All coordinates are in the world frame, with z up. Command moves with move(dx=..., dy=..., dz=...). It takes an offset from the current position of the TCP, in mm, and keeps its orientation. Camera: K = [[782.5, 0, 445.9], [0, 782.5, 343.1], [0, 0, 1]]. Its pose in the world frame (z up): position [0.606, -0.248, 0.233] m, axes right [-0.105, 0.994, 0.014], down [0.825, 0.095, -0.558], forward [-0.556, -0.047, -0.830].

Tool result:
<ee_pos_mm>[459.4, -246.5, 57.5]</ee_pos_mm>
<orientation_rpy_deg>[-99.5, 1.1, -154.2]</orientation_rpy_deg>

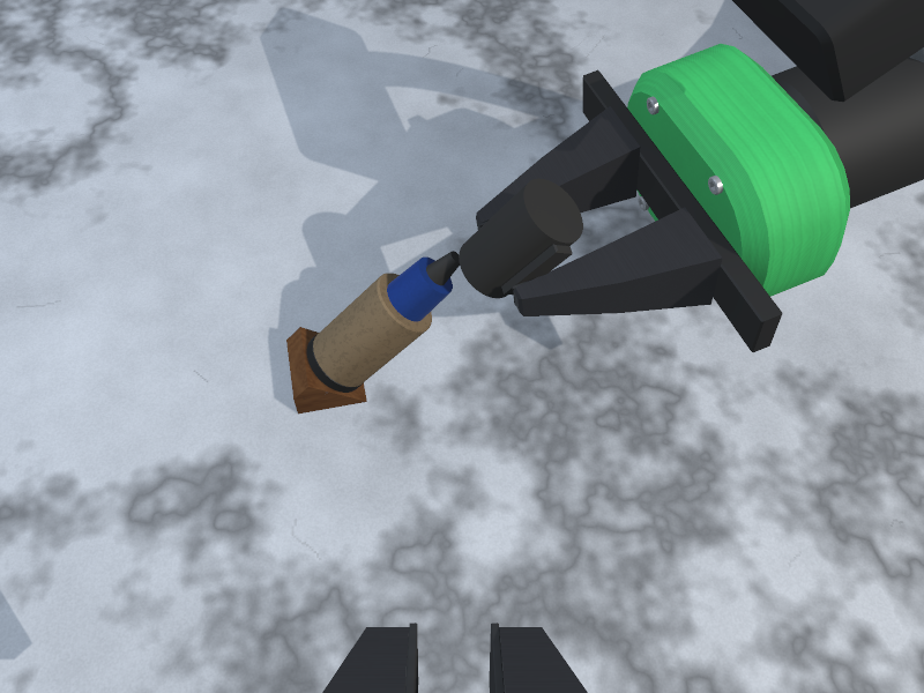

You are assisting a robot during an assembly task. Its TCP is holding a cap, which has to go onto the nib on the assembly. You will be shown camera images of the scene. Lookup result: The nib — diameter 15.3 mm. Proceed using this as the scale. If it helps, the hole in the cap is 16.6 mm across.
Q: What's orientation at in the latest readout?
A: [-99.5, 1.1, -154.2]
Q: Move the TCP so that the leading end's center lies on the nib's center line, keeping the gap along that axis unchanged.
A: move(dx=-2.7, dy=-6.6, dz=4.9)
